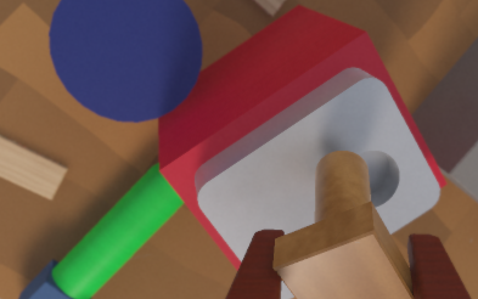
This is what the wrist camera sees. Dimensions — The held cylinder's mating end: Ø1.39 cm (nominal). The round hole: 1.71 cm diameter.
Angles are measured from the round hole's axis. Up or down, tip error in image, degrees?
Up 16°

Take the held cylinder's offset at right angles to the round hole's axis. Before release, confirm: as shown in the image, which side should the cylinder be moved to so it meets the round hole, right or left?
Right

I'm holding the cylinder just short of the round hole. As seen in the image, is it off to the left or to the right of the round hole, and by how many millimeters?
To the left, 10.0 mm

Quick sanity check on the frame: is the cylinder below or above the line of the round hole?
Above

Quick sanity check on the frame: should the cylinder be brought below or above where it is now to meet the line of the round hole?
Below

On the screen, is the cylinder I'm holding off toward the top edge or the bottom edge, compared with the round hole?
top

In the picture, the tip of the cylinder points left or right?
right

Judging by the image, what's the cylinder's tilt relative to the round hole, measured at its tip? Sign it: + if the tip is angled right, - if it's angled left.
13°
